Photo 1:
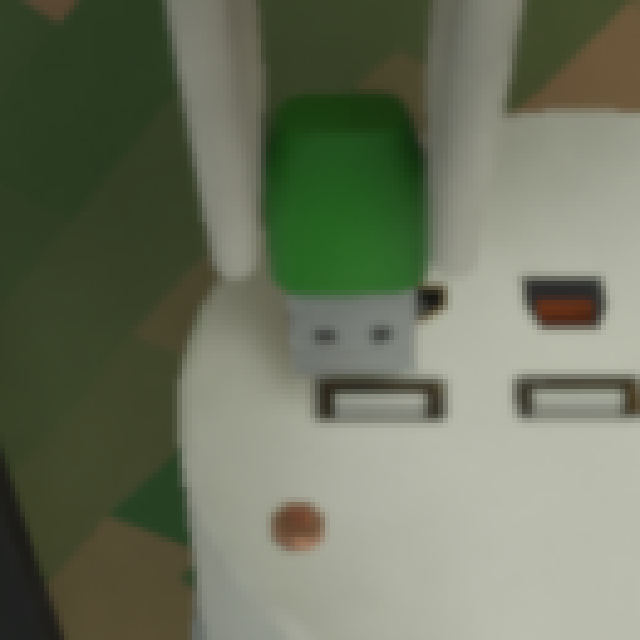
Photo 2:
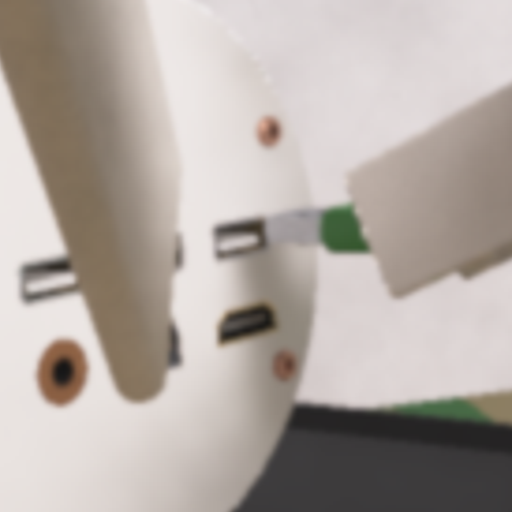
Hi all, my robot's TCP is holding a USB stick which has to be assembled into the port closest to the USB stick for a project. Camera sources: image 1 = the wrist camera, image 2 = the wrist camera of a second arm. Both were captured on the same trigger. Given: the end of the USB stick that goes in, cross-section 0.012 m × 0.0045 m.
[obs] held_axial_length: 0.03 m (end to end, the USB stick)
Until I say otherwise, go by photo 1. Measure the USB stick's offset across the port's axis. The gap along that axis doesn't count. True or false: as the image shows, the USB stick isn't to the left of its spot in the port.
False

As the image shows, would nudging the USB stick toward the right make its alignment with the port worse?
No

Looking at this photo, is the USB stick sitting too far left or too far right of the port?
It's sitting too far left.

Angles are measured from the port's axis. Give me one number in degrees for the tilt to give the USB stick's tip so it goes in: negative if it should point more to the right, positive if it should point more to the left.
+3°

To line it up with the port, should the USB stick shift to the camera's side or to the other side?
the other side
